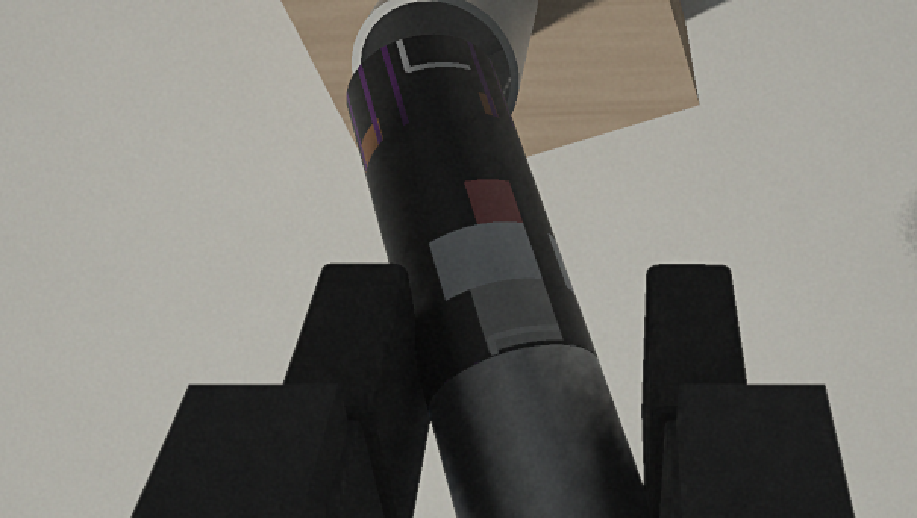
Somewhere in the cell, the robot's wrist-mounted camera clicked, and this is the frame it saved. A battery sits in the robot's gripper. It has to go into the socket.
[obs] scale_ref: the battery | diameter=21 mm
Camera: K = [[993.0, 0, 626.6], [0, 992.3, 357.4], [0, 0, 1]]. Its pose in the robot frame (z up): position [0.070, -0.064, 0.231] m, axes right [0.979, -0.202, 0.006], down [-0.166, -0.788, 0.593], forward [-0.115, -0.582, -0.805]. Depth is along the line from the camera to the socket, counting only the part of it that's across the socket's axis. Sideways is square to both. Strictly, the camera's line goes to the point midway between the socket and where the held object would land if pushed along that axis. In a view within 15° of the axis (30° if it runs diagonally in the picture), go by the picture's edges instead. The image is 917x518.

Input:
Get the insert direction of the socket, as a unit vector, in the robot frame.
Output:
[0.00, 0.00, -1.00]
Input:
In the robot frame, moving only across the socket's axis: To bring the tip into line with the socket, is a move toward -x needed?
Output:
no
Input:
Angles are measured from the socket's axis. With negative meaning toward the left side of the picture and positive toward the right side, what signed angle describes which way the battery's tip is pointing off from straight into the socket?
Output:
-29°
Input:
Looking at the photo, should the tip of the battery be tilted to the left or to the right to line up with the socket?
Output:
To the right.
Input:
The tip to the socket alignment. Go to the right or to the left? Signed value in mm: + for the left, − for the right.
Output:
-0.9
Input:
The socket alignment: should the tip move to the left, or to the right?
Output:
right
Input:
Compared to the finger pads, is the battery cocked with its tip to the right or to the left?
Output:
left
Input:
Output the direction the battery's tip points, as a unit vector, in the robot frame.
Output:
[-0.22, 0.49, -0.84]
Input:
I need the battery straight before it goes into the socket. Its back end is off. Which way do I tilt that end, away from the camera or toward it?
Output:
Toward the camera.
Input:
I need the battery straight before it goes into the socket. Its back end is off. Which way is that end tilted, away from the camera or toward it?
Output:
Away from the camera.
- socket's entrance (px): (436, 76)
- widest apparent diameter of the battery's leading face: 152 px
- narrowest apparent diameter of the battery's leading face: 106 px
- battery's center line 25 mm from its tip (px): (467, 234)
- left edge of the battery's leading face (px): (347, 82)
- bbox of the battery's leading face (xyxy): [345, 32, 495, 142]
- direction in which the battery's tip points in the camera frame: [-0.32, -0.85, 0.42]
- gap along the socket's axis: 5.5 mm
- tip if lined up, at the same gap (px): (430, 90)
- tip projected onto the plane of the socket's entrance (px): (428, 76)
